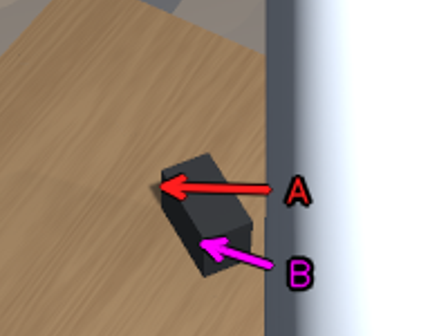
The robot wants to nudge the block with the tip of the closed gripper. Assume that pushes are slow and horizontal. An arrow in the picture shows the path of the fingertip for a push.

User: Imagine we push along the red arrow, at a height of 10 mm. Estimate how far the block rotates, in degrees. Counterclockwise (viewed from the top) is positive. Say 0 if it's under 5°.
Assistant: 51
